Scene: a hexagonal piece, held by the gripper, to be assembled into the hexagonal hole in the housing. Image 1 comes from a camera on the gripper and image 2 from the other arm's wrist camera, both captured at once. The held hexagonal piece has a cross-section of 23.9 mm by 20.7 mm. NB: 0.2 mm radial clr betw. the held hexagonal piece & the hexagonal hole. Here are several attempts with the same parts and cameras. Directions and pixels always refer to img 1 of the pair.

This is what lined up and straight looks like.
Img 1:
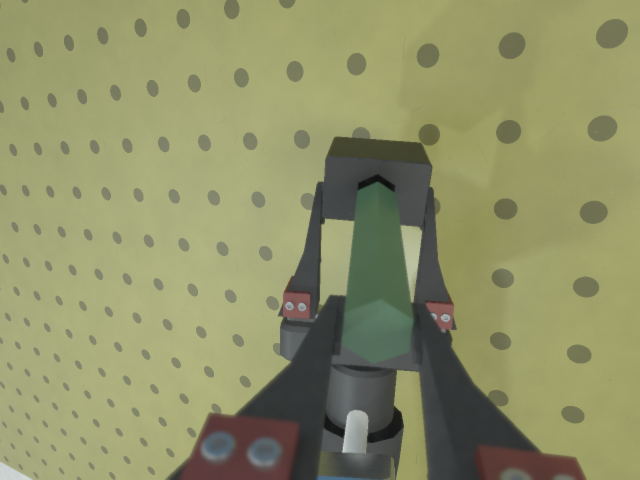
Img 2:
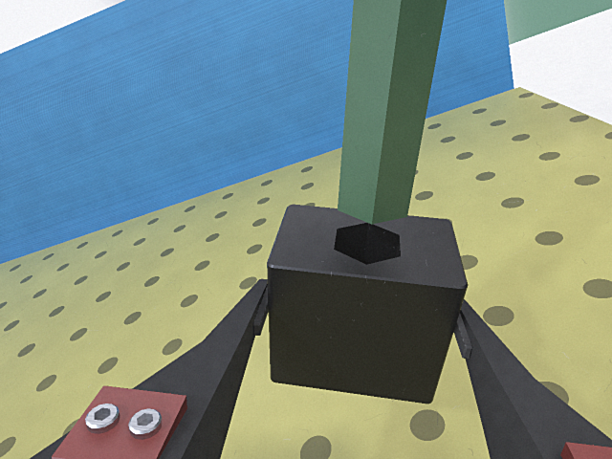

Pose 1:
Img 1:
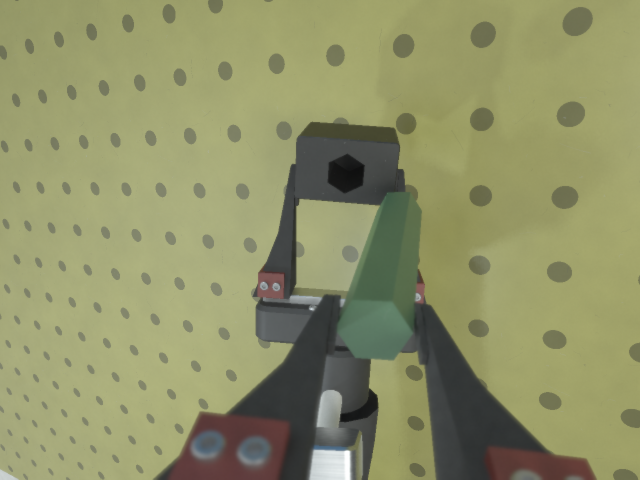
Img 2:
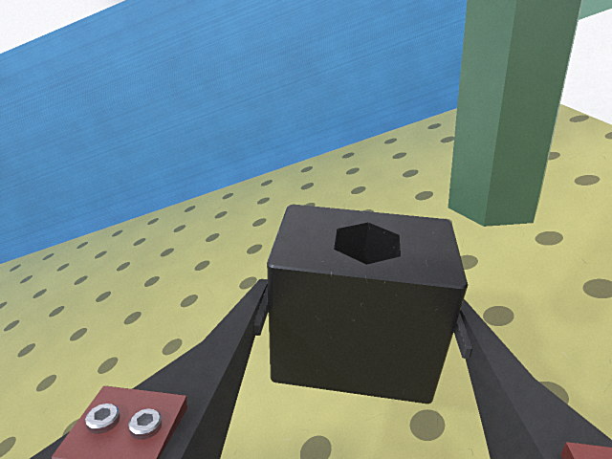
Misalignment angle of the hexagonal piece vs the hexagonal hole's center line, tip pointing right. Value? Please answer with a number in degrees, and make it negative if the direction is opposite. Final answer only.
7

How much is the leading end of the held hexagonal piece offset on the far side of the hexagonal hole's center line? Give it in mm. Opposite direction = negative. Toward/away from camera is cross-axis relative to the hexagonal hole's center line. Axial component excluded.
14

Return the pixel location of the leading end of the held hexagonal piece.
[399, 210]

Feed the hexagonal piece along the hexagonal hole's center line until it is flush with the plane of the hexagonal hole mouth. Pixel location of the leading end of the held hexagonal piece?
[397, 197]

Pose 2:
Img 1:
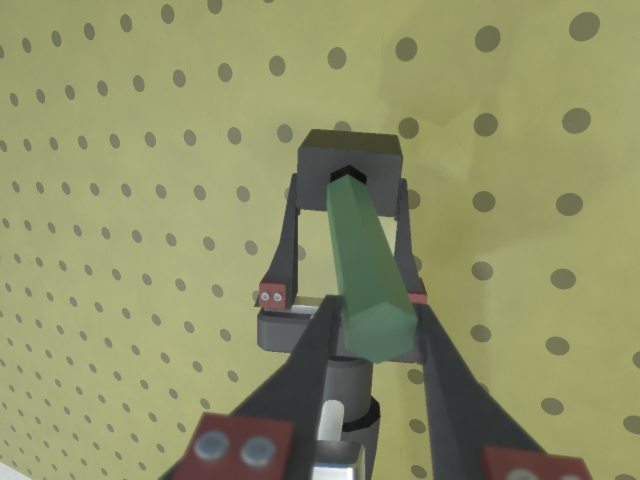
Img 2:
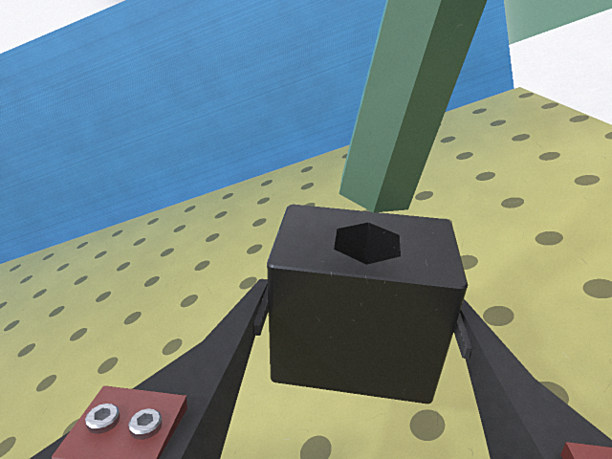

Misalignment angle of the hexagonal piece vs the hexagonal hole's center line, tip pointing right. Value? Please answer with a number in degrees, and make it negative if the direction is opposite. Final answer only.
-9

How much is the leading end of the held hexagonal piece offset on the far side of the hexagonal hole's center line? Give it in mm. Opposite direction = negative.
0

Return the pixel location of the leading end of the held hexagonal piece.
[346, 195]

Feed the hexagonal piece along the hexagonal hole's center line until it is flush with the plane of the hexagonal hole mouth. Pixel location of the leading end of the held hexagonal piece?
[348, 185]

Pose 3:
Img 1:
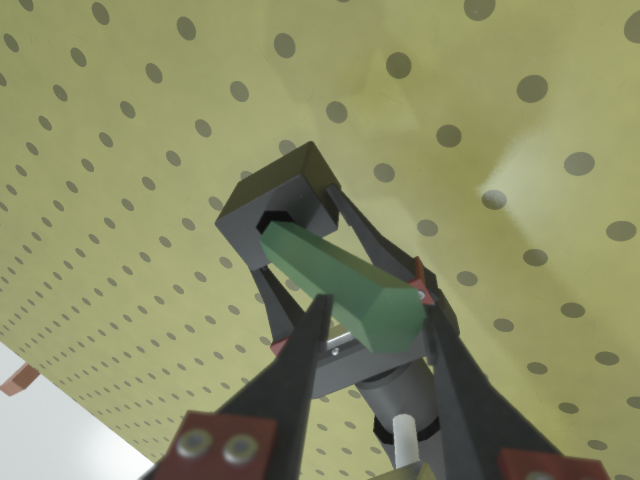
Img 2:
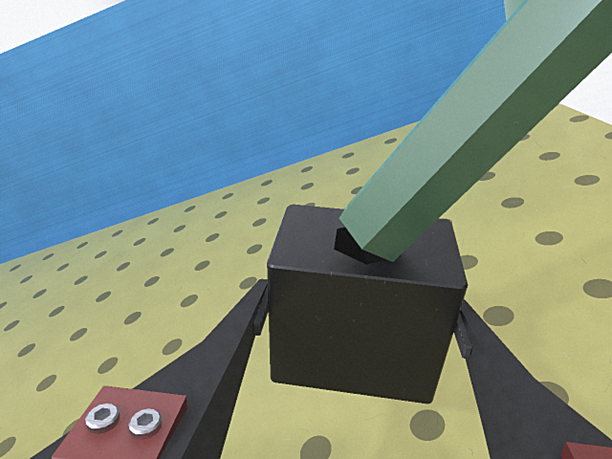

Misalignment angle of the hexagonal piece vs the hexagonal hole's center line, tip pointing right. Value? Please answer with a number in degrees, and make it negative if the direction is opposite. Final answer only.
-20

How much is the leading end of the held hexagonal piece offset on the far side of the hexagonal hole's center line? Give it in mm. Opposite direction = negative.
3

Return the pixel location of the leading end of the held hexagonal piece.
[280, 240]

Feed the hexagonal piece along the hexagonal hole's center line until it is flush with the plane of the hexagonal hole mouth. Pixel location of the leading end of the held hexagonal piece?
[282, 234]

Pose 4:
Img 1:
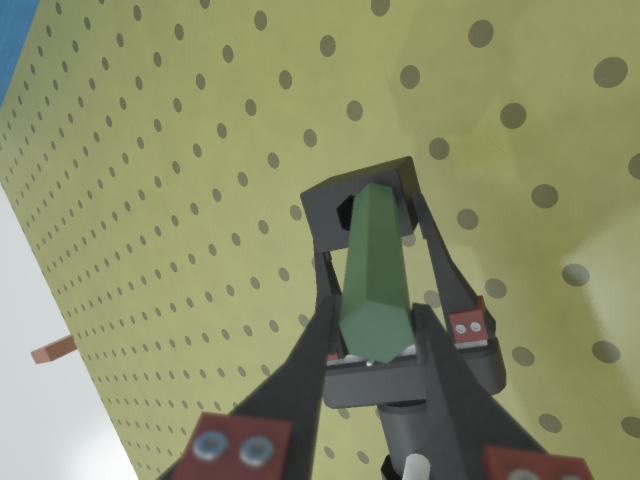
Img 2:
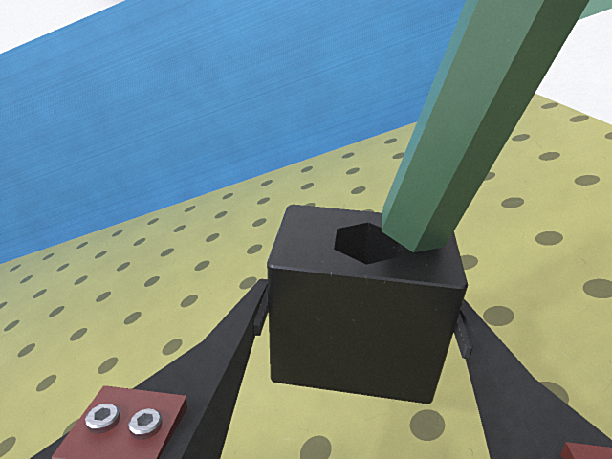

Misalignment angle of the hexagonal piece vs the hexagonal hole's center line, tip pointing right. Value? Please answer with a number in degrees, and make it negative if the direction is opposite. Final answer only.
-12

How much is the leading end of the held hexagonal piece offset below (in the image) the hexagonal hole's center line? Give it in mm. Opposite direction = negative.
-9

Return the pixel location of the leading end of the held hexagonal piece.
[375, 202]

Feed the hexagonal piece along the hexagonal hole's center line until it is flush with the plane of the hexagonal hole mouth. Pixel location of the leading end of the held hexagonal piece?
[377, 201]
